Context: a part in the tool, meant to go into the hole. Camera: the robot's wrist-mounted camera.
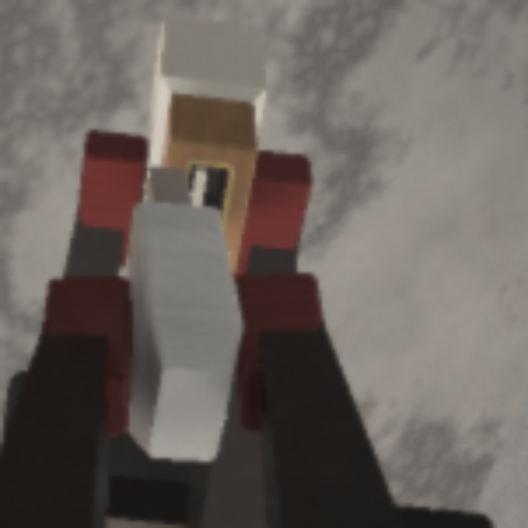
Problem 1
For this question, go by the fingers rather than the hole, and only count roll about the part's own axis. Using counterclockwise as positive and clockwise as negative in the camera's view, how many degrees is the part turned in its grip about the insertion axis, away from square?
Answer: -9°

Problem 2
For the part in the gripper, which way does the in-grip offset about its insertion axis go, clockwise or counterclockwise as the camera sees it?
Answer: clockwise

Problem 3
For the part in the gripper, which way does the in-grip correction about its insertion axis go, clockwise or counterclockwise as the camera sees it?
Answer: counterclockwise

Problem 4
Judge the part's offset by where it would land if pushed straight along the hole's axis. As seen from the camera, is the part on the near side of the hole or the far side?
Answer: near

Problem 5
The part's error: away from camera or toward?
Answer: Toward the camera.

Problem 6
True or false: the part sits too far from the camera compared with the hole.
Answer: False

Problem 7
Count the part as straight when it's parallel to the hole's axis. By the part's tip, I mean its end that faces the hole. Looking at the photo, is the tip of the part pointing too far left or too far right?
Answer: It's pointing too far left.

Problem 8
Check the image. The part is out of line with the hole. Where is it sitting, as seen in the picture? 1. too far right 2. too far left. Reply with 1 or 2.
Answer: 2

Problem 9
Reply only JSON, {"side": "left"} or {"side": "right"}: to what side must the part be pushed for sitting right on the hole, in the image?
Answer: {"side": "right"}

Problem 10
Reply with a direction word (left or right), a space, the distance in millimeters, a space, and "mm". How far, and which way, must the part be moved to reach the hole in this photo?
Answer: right 5.3 mm
